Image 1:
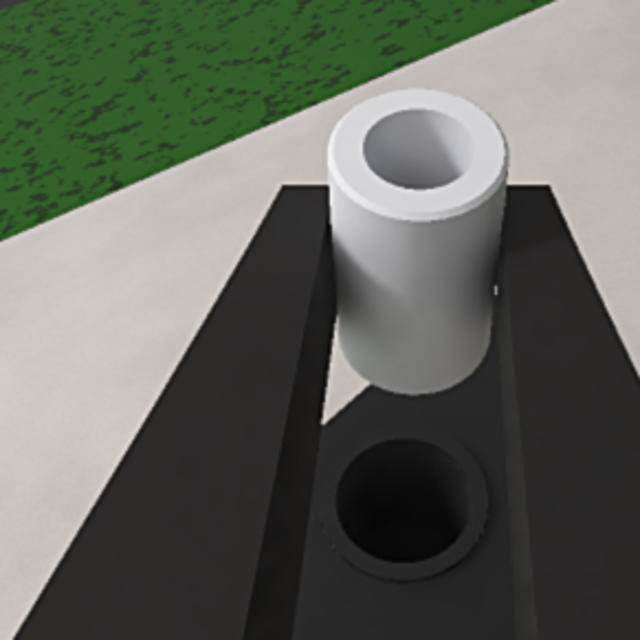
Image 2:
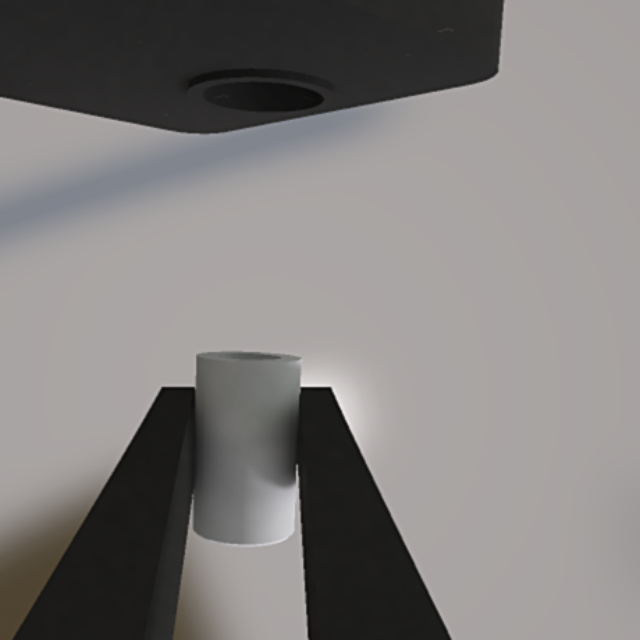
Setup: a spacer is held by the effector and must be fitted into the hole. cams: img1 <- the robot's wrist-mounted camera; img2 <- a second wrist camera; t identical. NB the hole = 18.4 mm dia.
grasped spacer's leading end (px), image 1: [414, 329]
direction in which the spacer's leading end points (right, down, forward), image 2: [0.04, -0.99, -0.15]
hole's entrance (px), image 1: [404, 498]
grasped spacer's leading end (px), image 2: [249, 356]
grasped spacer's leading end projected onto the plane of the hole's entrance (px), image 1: [410, 498]
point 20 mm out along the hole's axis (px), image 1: [405, 420]
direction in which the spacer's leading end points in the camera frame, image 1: [-0.04, 0.66, 0.75]
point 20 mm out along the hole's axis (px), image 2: [258, 234]
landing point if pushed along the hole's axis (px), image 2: [257, 98]
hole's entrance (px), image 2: [262, 98]
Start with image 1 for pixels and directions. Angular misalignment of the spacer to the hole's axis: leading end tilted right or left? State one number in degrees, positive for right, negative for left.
0
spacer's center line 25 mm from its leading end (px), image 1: [418, 174]
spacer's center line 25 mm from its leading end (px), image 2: [244, 509]
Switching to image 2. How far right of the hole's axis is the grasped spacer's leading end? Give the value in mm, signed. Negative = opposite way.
-1
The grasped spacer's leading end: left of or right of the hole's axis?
left
